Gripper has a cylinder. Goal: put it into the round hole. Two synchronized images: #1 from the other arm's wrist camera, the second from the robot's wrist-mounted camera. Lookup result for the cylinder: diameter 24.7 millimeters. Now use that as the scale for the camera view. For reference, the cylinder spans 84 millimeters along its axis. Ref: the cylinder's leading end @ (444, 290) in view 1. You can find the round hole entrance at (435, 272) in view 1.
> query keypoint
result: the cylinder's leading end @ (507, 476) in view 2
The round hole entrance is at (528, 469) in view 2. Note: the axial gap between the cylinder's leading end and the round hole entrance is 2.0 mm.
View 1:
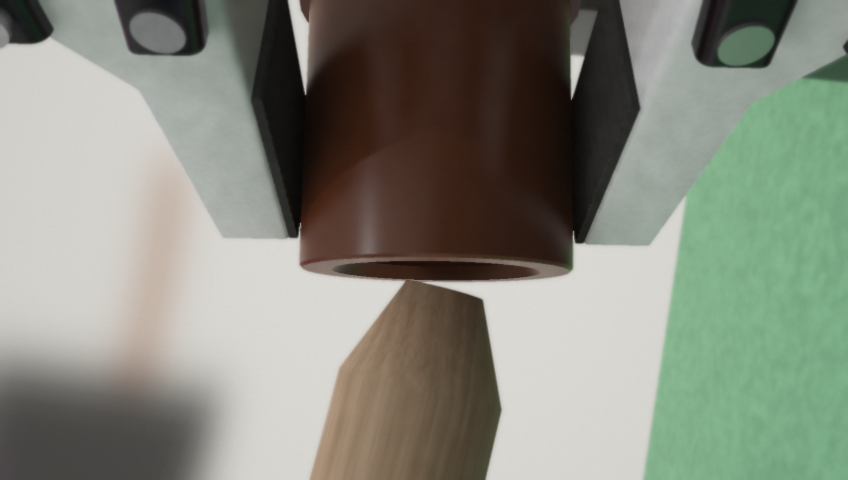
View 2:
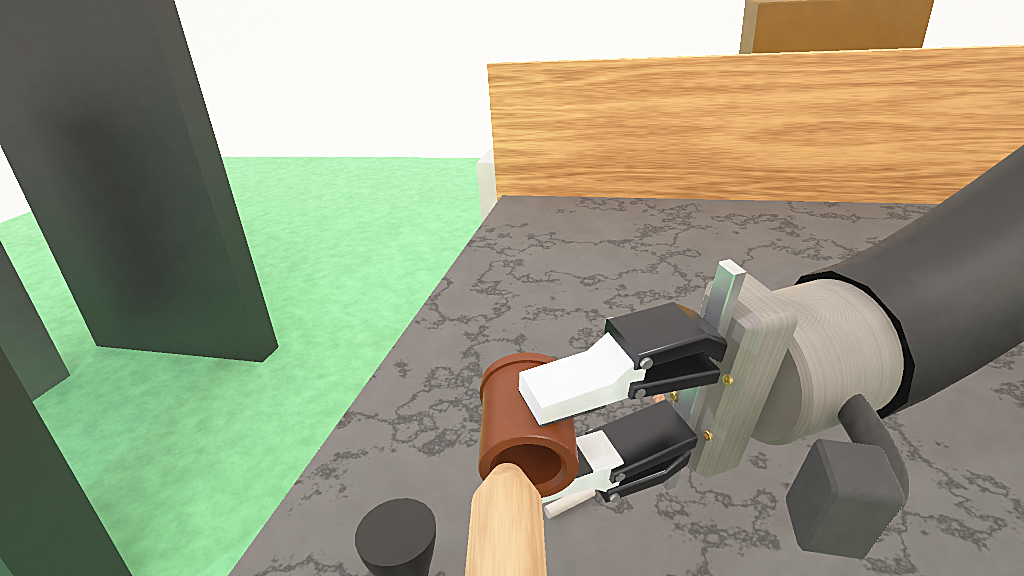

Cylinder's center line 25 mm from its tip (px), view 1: (403, 456)
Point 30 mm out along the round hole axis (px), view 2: (529, 544)
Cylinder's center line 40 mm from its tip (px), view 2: (506, 564)
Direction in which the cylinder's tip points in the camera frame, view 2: [0.00, -0.38, 0.93]
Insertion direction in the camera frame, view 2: [0.01, -0.58, 0.82]
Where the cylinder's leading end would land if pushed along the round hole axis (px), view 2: (507, 471)
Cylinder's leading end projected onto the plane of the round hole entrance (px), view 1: (444, 276)
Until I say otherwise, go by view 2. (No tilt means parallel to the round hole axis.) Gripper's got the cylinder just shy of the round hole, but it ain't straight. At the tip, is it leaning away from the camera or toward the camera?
Away
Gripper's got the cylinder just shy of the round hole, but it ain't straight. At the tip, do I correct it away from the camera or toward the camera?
Toward
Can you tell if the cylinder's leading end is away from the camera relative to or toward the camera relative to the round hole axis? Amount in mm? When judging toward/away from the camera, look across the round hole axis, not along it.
Away, 1.2 mm
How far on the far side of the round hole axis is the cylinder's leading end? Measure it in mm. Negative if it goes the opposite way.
1.2
